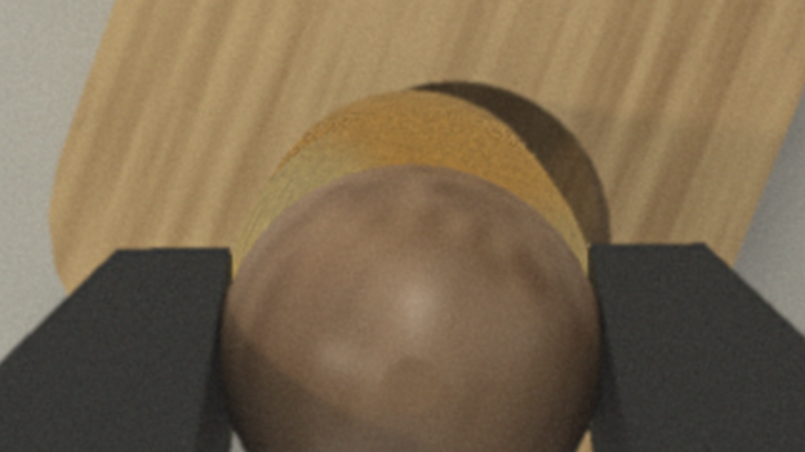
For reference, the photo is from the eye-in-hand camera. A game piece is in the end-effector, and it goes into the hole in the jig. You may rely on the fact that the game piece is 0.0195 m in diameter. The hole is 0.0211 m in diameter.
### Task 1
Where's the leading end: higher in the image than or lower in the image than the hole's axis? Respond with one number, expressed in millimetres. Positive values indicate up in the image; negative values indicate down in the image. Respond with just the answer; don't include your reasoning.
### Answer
1
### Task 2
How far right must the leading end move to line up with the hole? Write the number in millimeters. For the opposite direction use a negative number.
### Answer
3
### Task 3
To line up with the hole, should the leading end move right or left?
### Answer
right
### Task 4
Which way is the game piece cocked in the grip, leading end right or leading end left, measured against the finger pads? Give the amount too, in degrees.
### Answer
0.0°
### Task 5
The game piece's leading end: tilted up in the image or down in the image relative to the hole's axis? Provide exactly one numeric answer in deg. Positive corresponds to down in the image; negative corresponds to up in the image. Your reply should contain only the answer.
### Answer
0.0
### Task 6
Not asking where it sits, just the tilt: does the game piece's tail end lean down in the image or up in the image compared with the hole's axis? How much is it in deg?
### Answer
0.0°
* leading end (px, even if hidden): [409, 241]
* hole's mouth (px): [454, 237]
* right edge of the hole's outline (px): [610, 237]
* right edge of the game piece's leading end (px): [552, 241]
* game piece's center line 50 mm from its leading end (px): [410, 355]
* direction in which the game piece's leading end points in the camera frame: [0.04, -0.14, 0.99]
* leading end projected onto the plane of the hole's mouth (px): [409, 229]
